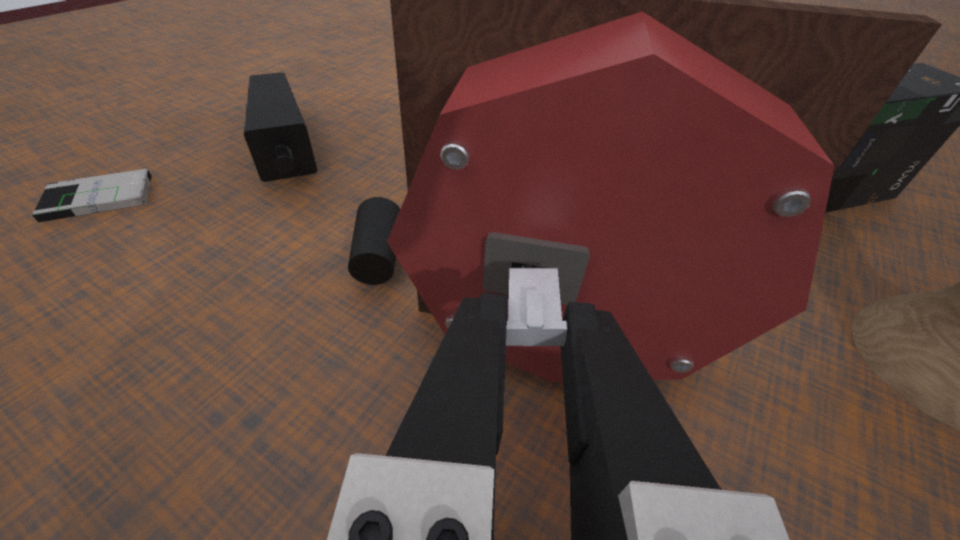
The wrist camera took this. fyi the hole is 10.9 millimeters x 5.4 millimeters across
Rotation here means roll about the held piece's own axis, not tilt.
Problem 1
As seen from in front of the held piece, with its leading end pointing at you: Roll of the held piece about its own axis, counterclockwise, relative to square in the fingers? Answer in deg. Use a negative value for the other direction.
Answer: -8

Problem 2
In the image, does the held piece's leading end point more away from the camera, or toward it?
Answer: Away

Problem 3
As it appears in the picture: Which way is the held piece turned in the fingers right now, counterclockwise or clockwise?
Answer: Counterclockwise
